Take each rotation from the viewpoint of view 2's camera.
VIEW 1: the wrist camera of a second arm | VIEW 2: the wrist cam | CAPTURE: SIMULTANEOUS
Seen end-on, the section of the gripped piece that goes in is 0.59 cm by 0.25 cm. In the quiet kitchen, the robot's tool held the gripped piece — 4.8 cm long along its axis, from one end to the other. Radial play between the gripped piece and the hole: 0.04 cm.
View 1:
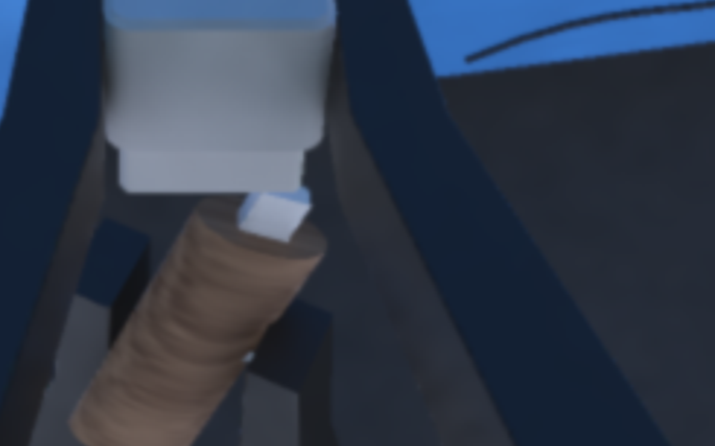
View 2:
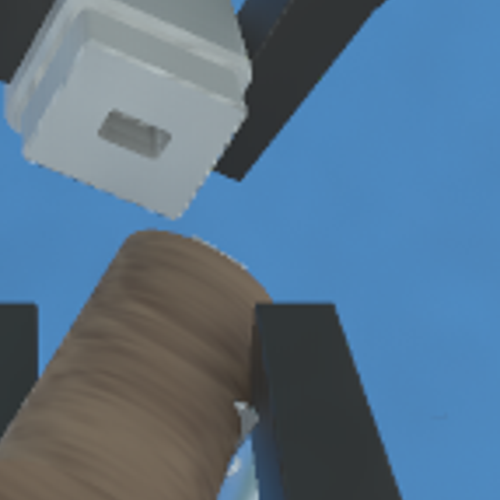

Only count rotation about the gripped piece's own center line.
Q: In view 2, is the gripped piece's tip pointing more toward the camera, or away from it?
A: away

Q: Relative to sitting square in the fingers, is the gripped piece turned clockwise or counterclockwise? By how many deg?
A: 28° clockwise
